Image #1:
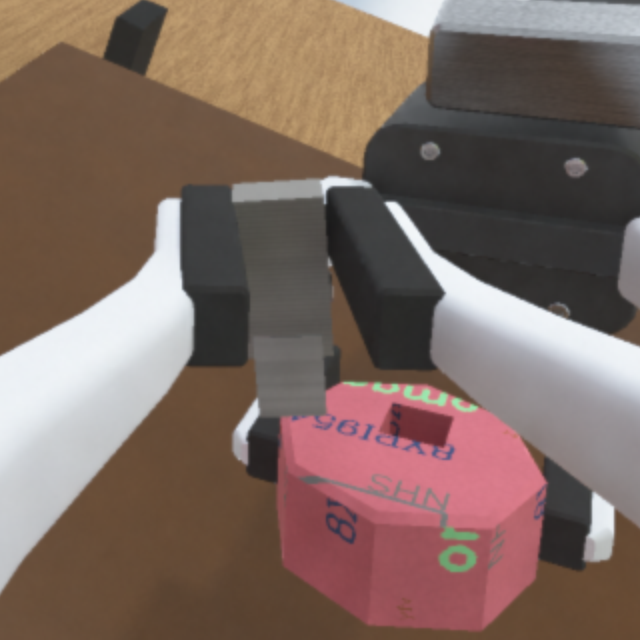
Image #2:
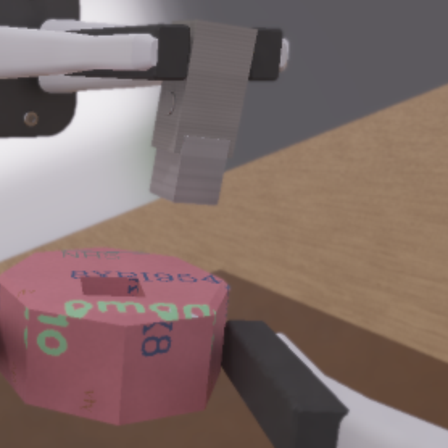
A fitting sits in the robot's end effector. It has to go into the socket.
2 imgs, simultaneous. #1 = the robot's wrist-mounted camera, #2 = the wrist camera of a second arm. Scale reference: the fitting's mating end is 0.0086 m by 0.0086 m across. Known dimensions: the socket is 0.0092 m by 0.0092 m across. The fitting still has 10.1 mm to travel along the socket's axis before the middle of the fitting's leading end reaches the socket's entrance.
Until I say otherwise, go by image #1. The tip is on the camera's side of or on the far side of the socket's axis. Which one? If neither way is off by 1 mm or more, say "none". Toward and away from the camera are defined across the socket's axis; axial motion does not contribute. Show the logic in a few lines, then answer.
Image #1: tip at [292, 400], socket at [416, 424]
Image #2: tip at [182, 199], socket at [111, 286]
Let g be the gap along the axis, d the offset away from image #1's camera, and s the offset to the right in image #1
s ≈ -17.1 mm
In image #1 it looks 0.4 mm out along the axis: 0.87 g + 0.5 d + 0.03 s = 0.4
In image #2 it looks 15.9 mm out along the axis: 0.95 g - 0.3 d - 0.1 s = 15.9
Solving: g = 10.0 mm, d = -15.6 mm
=> Camera's side
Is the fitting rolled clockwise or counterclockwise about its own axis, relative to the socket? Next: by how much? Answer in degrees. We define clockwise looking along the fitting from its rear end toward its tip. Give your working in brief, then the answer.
Across its tip, its midline runs from [261, 400] to [323, 399]
Matched to the socket, that would run from [263, 395] to [322, 404]
So it's rolled about 19° counterclockwise
=> Counterclockwise, 19°
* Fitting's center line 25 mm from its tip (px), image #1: [279, 221]
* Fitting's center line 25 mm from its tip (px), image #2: [209, 50]
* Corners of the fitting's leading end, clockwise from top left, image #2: [150, 193], [190, 196], [215, 205], [173, 202]
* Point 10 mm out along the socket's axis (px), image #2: [115, 222]
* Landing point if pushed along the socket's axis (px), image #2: [177, 255]
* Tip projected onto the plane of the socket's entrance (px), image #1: [289, 467]
